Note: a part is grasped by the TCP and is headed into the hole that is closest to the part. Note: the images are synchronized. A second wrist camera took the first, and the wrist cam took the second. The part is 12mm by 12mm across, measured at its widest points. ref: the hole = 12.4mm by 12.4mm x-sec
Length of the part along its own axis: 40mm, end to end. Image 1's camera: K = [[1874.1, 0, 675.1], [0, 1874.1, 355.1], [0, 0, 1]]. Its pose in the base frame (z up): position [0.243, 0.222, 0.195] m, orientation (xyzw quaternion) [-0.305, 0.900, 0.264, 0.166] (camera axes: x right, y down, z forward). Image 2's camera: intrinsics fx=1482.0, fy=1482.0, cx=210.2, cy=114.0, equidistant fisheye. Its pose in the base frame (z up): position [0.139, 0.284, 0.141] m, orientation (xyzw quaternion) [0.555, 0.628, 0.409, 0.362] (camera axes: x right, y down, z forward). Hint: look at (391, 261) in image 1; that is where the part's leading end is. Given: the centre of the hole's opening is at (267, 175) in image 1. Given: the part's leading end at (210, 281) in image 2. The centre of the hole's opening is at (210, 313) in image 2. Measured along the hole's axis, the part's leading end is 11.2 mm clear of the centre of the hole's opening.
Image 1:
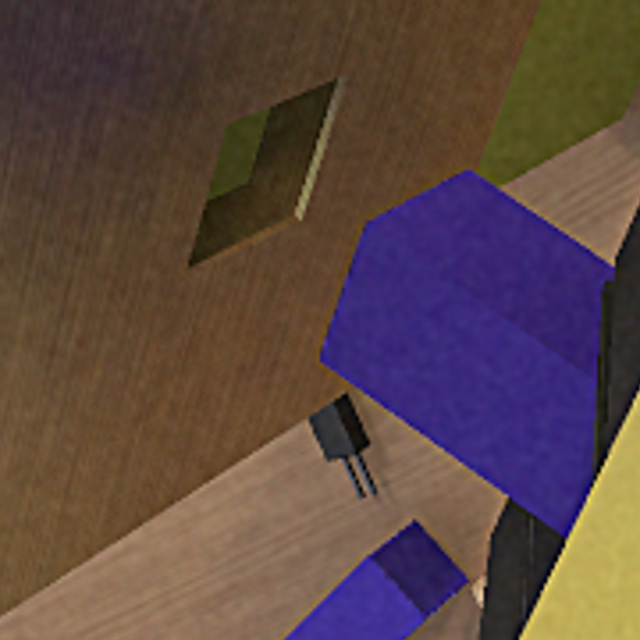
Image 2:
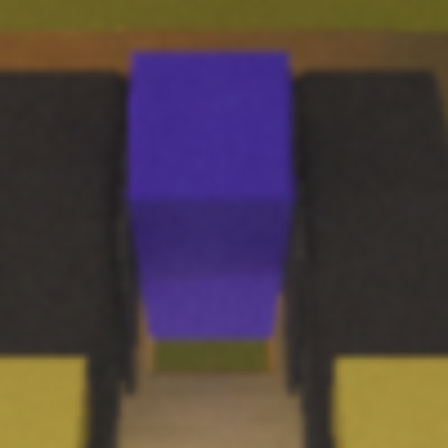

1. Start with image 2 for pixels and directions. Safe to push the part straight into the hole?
Yes. It's lined up and straight, so slide it straight in.
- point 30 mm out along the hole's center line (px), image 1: (608, 411)
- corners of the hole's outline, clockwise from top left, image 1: (230, 128), (343, 80), (299, 217), (188, 273)
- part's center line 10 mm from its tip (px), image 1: (505, 340)
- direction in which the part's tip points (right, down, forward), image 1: [-0.81, -0.55, 0.21]
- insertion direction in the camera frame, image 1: [-0.81, -0.55, 0.21]
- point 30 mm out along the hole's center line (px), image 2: (209, 218)
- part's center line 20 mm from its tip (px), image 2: (210, 213)
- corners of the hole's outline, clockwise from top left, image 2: (153, 258), (268, 257), (269, 369), (151, 369)
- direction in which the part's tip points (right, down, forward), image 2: [0.00, 0.40, 0.92]
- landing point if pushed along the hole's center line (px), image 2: (211, 312)
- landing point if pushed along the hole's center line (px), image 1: (267, 175)
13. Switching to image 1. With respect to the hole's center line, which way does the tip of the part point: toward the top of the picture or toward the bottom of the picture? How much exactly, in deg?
0°
